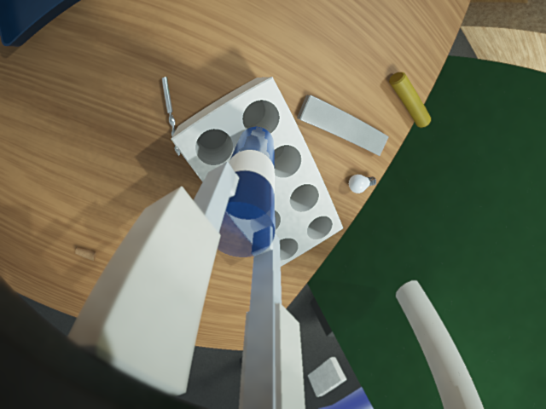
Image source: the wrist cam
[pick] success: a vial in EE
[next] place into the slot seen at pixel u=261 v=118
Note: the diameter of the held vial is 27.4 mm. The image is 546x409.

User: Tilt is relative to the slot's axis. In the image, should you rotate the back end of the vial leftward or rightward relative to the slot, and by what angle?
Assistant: Rightward, 15°

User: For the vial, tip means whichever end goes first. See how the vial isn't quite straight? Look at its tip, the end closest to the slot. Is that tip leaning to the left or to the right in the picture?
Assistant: Right

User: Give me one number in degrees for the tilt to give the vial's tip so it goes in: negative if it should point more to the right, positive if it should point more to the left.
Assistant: +15°

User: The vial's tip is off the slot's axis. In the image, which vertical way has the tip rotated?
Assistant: Up

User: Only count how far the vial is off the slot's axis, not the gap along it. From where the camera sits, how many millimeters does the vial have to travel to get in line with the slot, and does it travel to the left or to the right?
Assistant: 5.6 mm, to the right

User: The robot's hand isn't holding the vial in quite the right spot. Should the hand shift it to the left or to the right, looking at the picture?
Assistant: It should shift it to the right.

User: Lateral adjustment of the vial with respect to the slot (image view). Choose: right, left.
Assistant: Right

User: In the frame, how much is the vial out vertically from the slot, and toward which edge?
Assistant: 18.5 mm, toward the bottom edge
